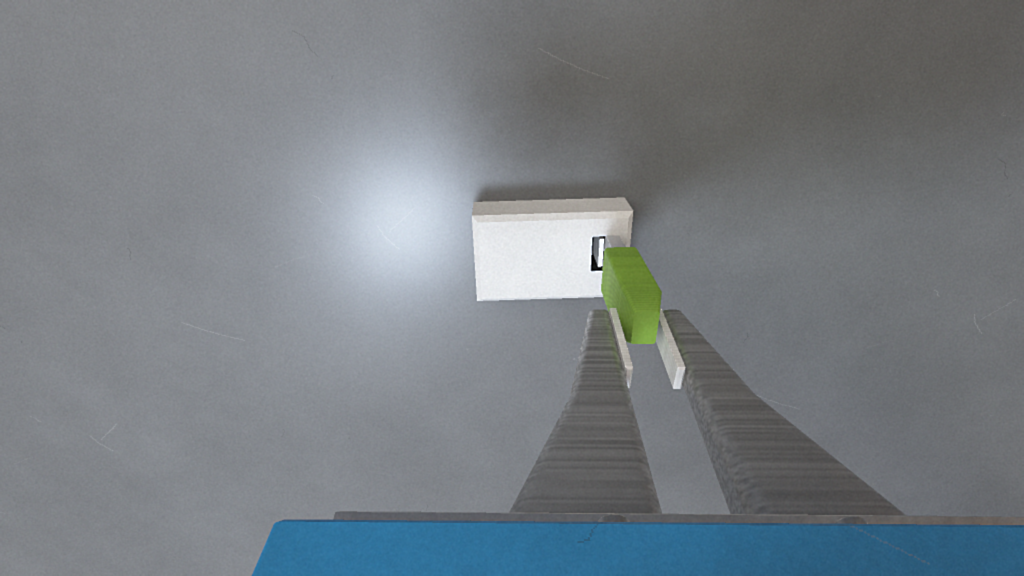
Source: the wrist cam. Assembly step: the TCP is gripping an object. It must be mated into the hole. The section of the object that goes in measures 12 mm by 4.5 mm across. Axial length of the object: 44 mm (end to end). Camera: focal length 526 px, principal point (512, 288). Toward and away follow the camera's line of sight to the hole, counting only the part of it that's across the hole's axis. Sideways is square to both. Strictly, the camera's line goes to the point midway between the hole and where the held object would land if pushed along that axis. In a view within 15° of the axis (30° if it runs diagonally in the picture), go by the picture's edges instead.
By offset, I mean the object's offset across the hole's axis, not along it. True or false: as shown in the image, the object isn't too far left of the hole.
True

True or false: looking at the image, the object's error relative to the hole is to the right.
True
